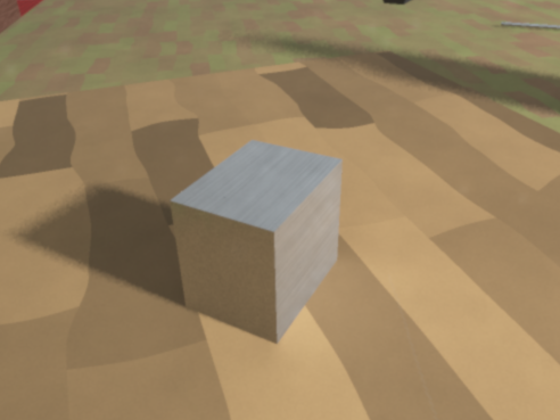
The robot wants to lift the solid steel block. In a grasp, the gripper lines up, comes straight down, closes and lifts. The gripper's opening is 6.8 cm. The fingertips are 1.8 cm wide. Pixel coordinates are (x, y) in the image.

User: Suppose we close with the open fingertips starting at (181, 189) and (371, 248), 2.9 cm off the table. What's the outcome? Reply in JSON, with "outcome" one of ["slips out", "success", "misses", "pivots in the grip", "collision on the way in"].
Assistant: {"outcome": "success"}
